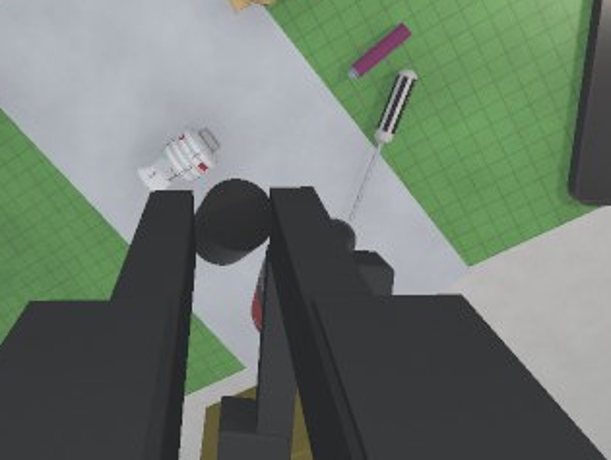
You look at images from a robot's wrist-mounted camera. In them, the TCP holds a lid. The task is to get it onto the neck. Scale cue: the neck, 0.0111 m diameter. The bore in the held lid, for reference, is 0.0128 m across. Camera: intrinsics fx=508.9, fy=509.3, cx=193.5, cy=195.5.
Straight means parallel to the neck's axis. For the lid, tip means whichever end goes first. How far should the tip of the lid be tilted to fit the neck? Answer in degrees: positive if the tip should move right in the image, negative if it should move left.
+13°
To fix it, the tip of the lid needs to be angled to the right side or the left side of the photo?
It needs to be angled to the right side.
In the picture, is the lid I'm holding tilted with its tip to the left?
Yes
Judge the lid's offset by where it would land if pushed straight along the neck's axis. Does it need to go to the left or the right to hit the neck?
right
